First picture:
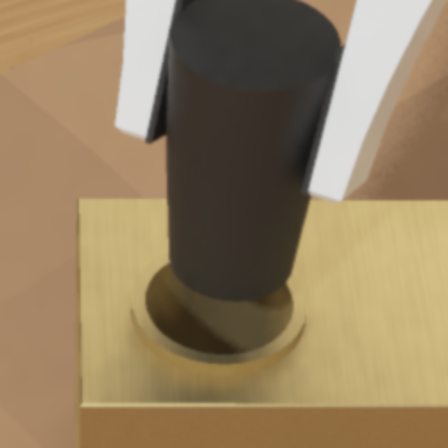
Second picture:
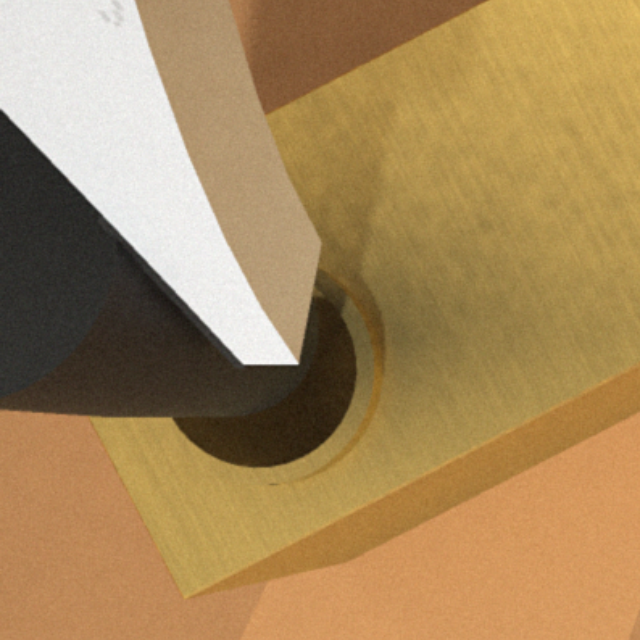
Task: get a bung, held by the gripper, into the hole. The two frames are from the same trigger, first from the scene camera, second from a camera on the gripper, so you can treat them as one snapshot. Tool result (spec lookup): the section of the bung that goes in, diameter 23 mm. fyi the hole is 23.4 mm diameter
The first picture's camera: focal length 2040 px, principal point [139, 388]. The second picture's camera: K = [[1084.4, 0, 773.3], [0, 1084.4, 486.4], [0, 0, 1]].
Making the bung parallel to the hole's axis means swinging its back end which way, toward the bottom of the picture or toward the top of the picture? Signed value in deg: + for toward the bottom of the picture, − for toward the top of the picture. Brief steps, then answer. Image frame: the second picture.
Leading end at [231, 329]
30 mm back along its center line: [54, 273]
If it were straight, that would be at [53, 285]
The difference has a component of 11.4 px toward the top of the picture
At about 11.87 px/mm, that's 11.4 / 11.87 = 1.0 mm
Its back end leans asin(1.0 / 30) = 2° that way, so its leading end points toward the bottom of the picture
Final answer: +2
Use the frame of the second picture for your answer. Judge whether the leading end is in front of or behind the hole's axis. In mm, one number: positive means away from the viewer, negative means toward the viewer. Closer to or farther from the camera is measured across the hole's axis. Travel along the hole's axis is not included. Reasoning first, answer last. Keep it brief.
The second picture: leading end at [231, 329], hole at [257, 368]
The first picture: leading end at [231, 259], hole at [219, 301]
Let g be the gap along the axis, d the offset away from the second picture's camera, and s the offset downward in the second picture
s ≈ -3.7 mm
In the second picture it looks 3.3 mm out along the axis: 0.43 g + 0.9 d + 0.03 s = 3.3
In the first picture it looks 6.7 mm out along the axis: 0.72 g + 0.37 d - 0.59 s = 6.7
Solving: g = 5.7 mm, d = 1.1 mm
Final answer: +1.1
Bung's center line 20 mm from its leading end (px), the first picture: [242, 158]
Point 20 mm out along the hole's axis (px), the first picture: [227, 205]
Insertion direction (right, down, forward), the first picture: [-0.04, 0.69, 0.73]
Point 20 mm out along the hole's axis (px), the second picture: [161, 350]
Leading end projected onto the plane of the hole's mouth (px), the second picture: [256, 335]
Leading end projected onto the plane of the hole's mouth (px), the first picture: [228, 286]
